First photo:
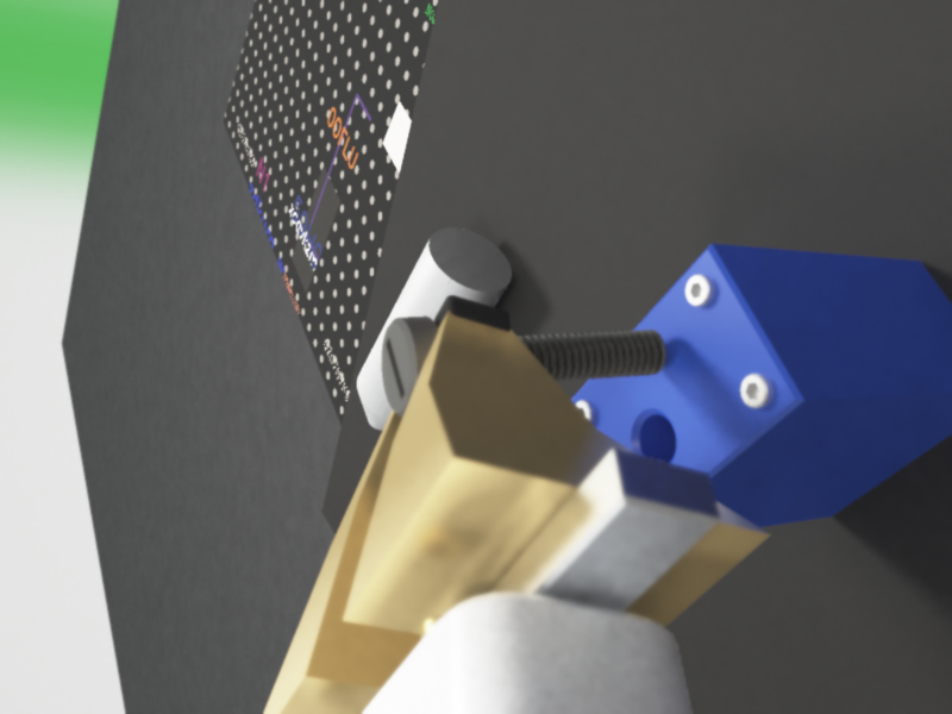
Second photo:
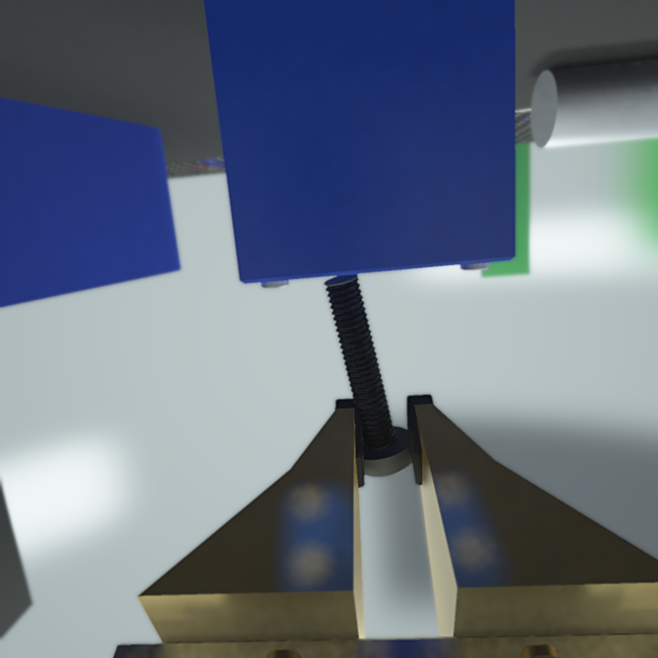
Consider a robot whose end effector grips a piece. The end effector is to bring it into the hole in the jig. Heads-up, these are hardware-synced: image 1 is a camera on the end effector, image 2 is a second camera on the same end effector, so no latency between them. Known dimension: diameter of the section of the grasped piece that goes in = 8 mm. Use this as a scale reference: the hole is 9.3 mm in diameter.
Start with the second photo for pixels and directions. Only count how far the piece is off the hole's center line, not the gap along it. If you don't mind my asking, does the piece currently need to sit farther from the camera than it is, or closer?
closer

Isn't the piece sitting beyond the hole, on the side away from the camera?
Yes

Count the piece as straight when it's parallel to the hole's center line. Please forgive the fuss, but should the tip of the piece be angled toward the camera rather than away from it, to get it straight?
No

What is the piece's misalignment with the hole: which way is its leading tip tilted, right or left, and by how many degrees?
Left, 9 degrees

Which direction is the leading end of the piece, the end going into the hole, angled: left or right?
left
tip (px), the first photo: (653, 352)
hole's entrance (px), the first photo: (653, 441)
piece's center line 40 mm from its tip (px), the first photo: (432, 365)
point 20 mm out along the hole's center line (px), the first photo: (562, 447)
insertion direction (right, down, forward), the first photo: [0.84, -0.01, 0.54]
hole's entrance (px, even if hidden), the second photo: (402, 263)
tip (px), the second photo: (340, 278)
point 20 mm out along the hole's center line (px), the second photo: (408, 361)
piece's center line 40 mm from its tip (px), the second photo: (379, 438)
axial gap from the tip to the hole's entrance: 3.1 mm
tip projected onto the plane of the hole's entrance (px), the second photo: (339, 264)
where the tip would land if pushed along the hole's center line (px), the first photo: (667, 352)
